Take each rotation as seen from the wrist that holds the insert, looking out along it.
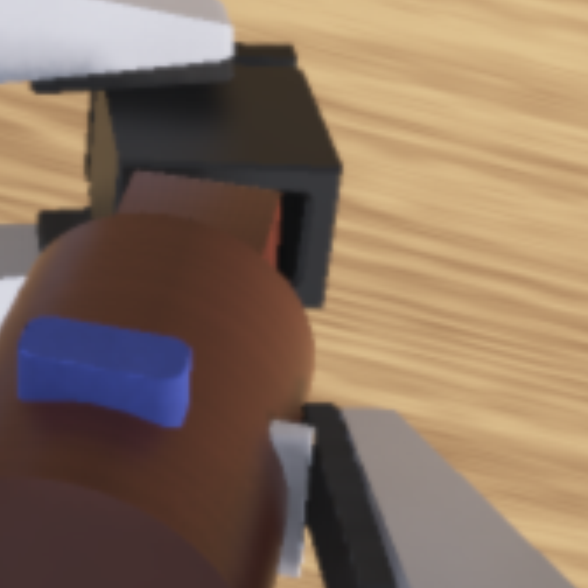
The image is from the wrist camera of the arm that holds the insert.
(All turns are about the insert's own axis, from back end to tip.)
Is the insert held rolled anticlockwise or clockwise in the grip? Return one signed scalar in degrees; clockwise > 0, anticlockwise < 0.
-3
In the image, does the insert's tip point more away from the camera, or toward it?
away
